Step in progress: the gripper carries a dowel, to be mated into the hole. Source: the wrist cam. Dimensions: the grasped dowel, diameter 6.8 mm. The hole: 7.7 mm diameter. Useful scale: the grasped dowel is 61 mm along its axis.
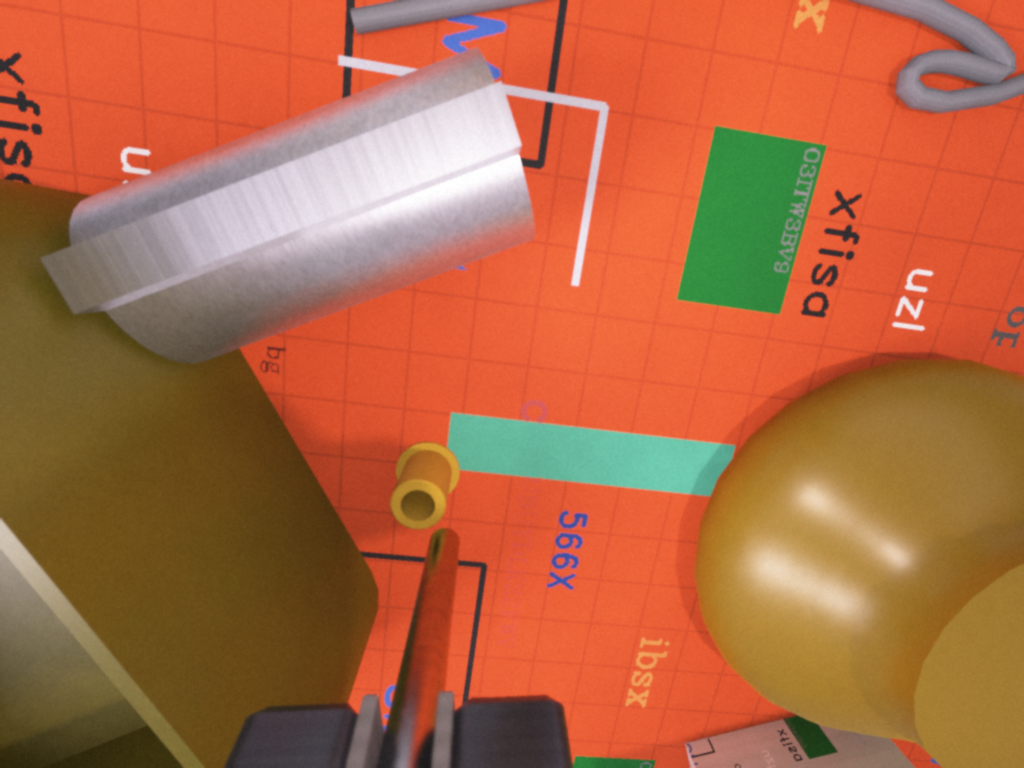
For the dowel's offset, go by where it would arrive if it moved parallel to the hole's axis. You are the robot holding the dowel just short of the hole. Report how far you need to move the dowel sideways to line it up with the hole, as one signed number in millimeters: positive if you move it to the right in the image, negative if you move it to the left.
-7.6 mm
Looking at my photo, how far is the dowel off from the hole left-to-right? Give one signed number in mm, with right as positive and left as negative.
+7.6 mm
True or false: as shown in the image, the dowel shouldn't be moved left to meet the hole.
False
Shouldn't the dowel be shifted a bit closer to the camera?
Yes
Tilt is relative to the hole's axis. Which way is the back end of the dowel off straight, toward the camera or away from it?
Toward the camera, by 5°.
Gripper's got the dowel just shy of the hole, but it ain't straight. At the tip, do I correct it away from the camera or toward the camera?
Toward
